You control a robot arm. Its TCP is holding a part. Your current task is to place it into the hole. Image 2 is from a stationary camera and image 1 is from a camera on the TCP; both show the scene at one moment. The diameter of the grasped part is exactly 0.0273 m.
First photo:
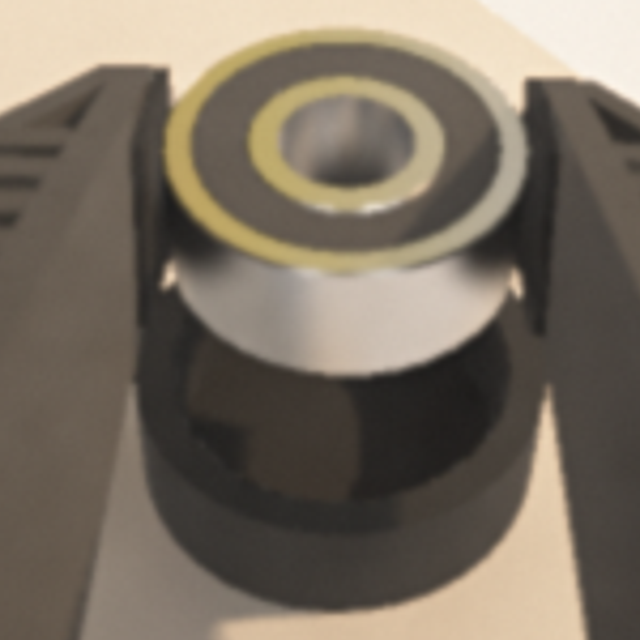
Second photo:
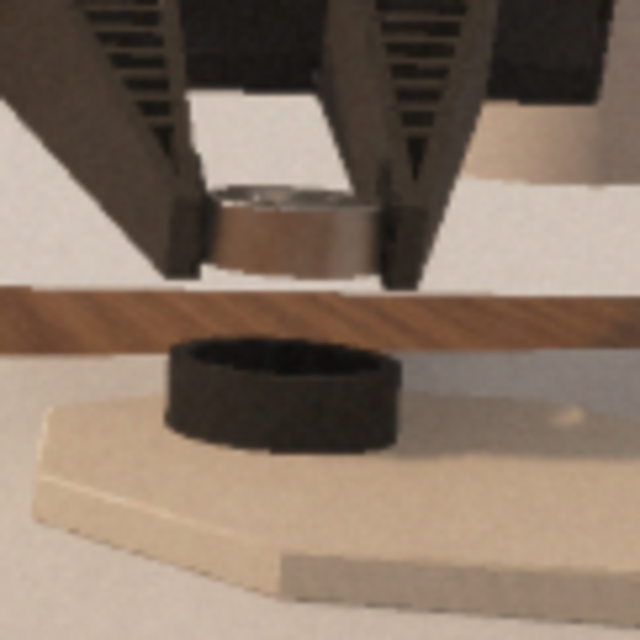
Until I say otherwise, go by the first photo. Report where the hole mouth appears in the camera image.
(341, 361)
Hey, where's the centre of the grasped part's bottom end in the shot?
(344, 239)
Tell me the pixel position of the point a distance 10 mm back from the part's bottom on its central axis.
(346, 146)
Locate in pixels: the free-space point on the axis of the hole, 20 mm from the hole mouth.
(346, 193)
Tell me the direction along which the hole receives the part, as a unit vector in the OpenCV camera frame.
[-0.06, 0.69, 0.72]
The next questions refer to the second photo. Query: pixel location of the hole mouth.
(284, 357)
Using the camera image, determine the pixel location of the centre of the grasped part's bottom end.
(289, 265)
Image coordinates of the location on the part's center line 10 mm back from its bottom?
(293, 201)
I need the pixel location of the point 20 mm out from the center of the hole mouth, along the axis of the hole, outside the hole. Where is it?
(290, 230)
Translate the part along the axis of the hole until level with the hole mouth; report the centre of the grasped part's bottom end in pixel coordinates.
(284, 357)
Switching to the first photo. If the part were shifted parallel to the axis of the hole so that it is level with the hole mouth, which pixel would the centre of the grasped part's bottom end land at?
(341, 358)
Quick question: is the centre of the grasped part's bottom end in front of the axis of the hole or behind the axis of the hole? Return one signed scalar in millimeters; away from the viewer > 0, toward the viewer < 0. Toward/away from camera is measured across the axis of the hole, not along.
0
